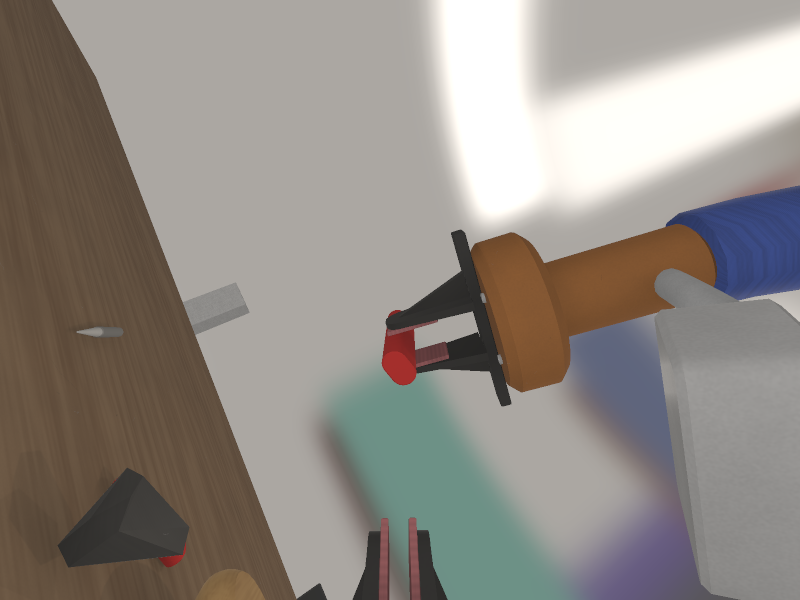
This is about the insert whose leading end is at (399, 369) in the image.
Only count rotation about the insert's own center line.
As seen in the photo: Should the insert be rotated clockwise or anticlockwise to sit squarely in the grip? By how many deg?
Clockwise, 19°
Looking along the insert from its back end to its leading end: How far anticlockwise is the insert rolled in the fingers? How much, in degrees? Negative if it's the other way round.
-19
